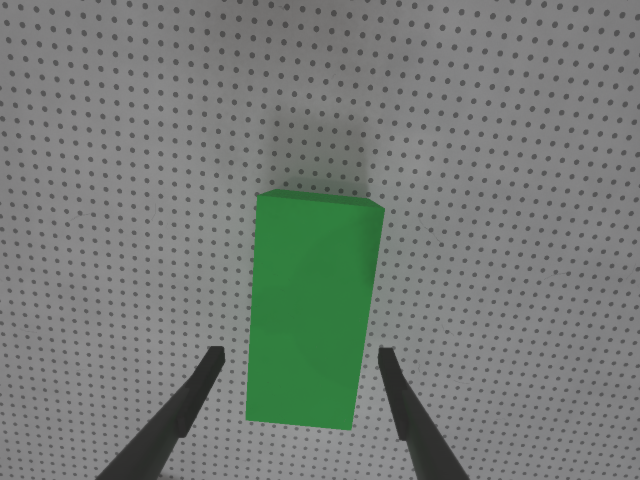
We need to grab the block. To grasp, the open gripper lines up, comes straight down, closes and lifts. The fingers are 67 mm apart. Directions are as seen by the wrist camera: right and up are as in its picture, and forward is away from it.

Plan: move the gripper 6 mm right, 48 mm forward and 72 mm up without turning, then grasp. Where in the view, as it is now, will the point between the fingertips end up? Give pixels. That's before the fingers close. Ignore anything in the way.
(315, 204)

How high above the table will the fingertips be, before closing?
20 mm

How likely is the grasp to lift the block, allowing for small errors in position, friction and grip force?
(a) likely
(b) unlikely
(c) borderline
c

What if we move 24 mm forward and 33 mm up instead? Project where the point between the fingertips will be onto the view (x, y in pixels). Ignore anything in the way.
(303, 273)

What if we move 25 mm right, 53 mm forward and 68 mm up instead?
(347, 210)
